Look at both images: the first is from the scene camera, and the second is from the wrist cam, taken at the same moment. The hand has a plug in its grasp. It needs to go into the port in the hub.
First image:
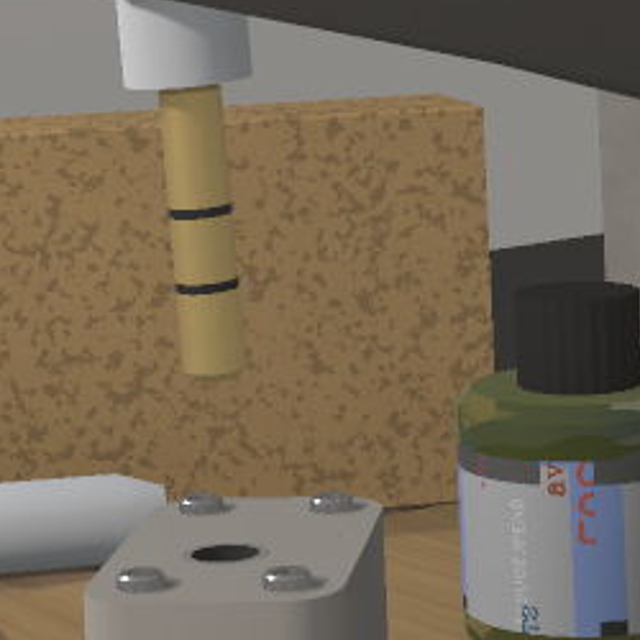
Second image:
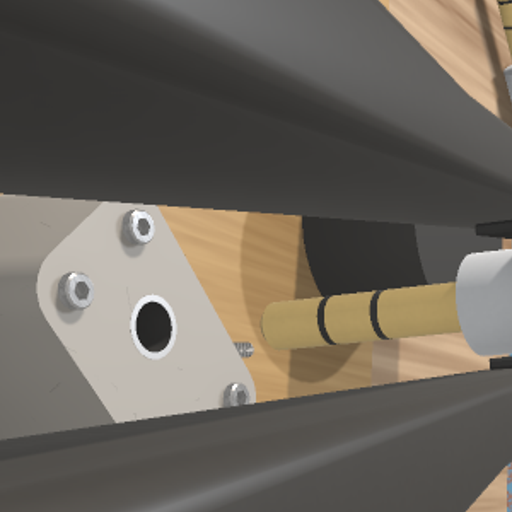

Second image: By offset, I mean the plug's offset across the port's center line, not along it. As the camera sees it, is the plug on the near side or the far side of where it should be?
the far side
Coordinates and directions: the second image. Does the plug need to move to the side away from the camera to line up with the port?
No
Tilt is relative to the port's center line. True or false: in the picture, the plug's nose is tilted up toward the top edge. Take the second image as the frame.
False
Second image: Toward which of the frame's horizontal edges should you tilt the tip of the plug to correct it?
Toward the top edge
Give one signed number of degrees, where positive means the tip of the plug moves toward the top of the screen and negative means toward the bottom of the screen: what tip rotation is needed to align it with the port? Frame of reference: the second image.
3.6
